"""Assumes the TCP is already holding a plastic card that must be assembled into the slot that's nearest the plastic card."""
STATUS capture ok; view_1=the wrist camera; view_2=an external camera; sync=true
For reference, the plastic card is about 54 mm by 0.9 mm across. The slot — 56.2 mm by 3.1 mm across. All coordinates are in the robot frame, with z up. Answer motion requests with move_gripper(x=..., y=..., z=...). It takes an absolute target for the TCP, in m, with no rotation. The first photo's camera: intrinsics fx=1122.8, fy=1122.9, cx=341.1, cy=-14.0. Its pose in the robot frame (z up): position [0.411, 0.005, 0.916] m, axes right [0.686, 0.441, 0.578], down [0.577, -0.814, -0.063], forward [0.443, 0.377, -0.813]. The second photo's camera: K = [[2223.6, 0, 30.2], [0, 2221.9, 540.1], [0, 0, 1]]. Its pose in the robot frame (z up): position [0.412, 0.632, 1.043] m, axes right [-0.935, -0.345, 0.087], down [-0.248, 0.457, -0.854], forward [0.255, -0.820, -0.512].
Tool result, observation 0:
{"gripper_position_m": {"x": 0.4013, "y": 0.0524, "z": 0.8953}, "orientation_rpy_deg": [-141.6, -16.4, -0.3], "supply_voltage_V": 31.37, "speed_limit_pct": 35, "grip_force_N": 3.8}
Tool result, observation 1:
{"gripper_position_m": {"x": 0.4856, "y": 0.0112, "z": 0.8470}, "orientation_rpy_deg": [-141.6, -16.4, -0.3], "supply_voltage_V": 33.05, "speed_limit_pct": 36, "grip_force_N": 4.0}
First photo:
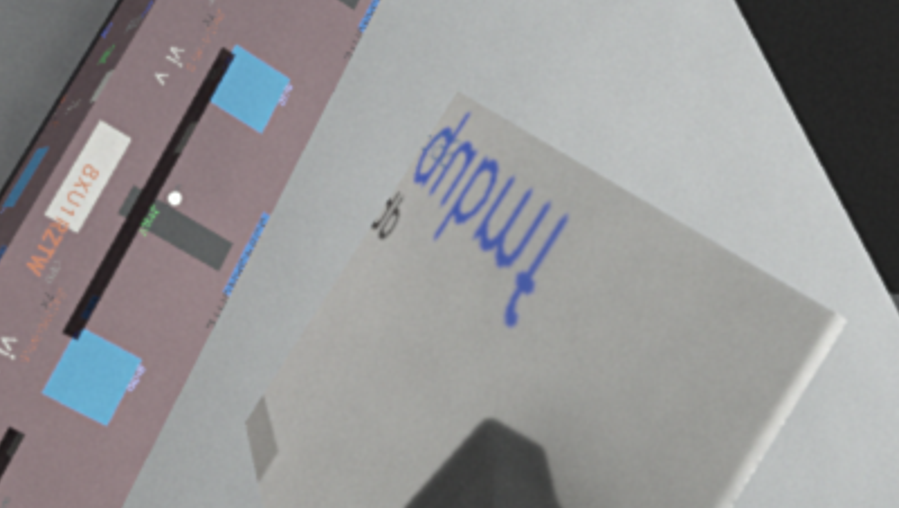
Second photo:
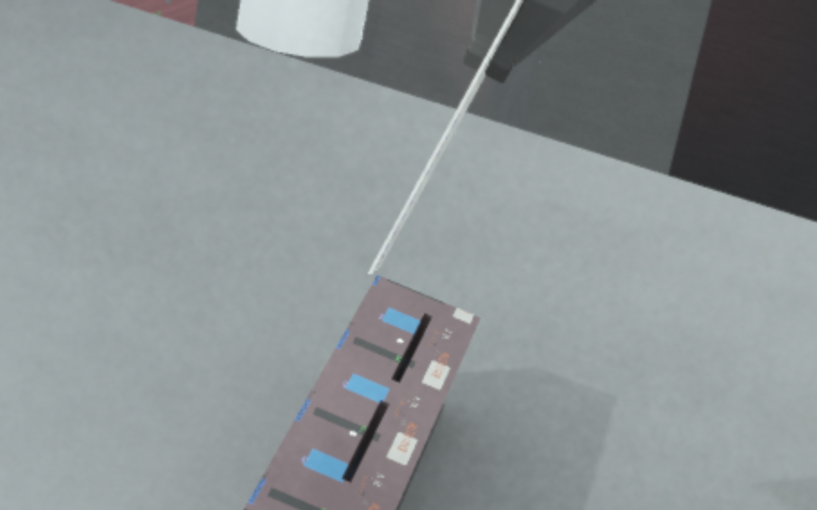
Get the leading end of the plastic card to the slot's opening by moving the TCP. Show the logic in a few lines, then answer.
Now at {"x": 0.4856, "y": 0.0112, "z": 0.8470}
Move by {"x": -0.0070, "y": 0.0022, "z": -0.0532}
x: 0.4856 - 0.0070 = 0.4786
y: 0.0112 + 0.0022 = 0.0134
z: 0.8470 - 0.0532 = 0.7938
=> move_gripper(x=0.4786, y=0.0134, z=0.7938)
